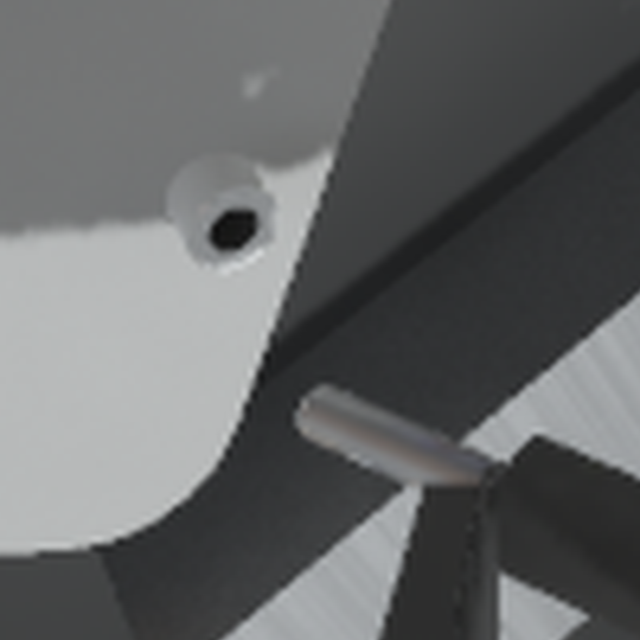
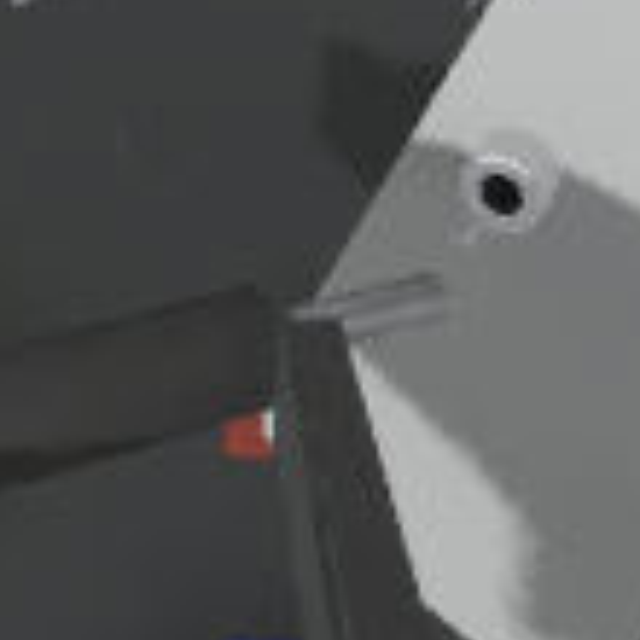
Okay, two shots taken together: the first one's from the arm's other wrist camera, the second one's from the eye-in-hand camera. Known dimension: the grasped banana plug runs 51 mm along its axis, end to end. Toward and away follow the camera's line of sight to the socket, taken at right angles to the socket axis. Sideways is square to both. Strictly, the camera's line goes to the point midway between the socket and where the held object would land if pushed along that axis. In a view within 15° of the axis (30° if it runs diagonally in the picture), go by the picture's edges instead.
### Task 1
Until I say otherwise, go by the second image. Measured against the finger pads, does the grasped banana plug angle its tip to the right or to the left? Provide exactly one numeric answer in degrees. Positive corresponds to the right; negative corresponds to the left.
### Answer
63

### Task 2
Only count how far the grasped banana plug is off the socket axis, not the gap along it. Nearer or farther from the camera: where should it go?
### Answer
farther

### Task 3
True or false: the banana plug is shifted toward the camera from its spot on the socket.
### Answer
True
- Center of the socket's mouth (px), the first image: (233, 229)
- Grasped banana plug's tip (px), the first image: (309, 407)
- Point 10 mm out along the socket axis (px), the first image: (275, 296)
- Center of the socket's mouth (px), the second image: (501, 194)
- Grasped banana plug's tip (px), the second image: (439, 294)
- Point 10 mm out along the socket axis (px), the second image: (465, 248)
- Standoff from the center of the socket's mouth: 20.7 mm
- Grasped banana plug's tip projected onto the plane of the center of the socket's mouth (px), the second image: (515, 177)
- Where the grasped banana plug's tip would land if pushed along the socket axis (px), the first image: (220, 256)
